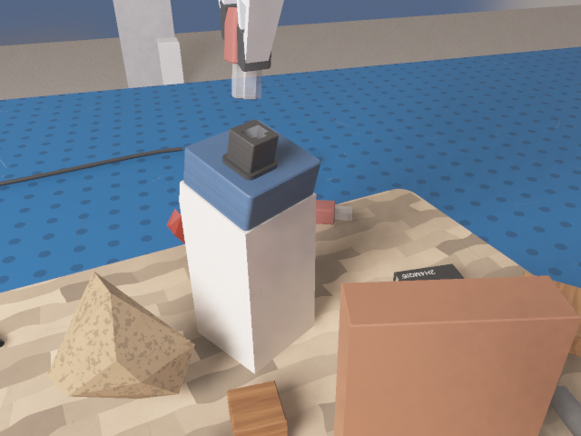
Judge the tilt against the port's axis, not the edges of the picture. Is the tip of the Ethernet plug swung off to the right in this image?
Yes.
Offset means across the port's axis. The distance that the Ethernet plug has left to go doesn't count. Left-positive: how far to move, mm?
-5.8 mm
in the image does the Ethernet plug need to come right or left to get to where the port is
right
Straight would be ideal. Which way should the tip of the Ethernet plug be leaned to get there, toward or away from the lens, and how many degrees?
Away from the lens, 20°
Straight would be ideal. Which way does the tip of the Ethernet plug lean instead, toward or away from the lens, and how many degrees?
Toward the lens, 20°
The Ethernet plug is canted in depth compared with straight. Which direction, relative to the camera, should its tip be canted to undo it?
Away from the camera
